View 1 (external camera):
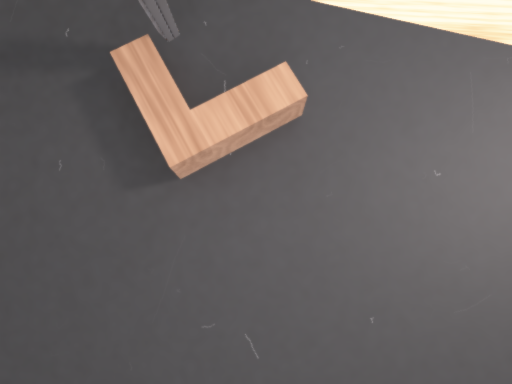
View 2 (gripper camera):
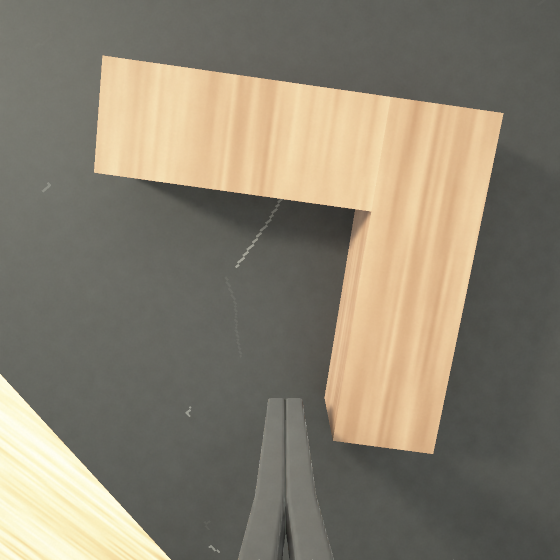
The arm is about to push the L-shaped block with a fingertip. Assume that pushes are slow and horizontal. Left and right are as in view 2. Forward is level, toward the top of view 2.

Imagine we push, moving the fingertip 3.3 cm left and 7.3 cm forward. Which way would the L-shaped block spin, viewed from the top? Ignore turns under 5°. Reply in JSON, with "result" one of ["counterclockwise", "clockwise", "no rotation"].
{"result": "clockwise"}

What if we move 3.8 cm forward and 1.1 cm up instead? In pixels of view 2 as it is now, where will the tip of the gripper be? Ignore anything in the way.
(285, 283)

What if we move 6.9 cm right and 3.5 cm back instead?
(538, 542)
